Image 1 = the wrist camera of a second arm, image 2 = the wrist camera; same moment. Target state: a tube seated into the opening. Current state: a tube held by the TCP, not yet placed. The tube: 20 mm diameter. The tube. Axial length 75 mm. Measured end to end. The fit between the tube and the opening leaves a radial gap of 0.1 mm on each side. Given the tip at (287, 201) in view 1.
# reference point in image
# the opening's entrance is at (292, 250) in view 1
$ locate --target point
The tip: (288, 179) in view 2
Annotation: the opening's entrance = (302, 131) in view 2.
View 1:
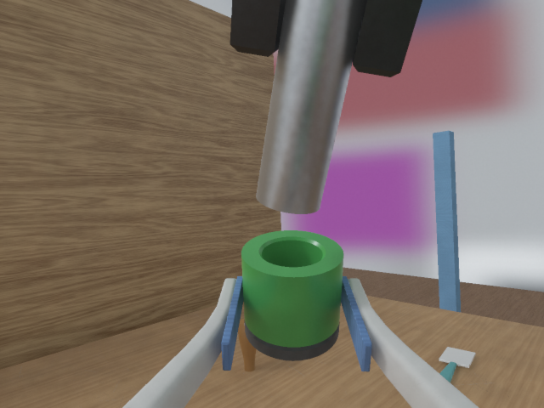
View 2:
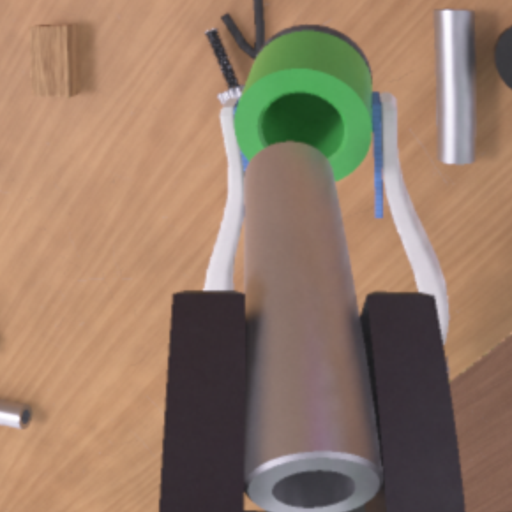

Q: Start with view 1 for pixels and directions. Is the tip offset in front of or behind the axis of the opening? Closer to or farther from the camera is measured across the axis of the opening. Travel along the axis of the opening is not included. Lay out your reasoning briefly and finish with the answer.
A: View 1: tip at (287, 201), opening at (292, 250)
View 2: tip at (288, 179), opening at (302, 131)
Let g be the gap along the axis, d the offset away from view 1's camera, and s the offset to the right in view 1
s ≈ -1.4 mm
In view 1 it looks 15.2 mm out along the axis: 0.89 g + 0.45 d = 15.2
In view 2 it looks 11.3 mm out along the axis: 0.51 g - 0.84 d - 0.2 s = 11.3
Solving: g = 18.1 mm, d = -2.1 mm
Final answer: In front
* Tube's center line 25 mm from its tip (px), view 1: (303, 119)
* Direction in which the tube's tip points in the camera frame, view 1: [-0.16, 0.92, 0.35]
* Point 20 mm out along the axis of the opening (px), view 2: (293, 176)
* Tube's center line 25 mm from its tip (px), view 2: (296, 254)
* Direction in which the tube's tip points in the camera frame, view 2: [0.03, -0.75, 0.66]
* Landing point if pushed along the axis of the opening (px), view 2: (297, 138)
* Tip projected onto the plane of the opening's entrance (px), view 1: (287, 253)
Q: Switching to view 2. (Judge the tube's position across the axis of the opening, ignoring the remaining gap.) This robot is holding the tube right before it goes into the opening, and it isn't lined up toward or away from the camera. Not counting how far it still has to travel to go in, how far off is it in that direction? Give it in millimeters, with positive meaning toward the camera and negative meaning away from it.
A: -2.5 mm
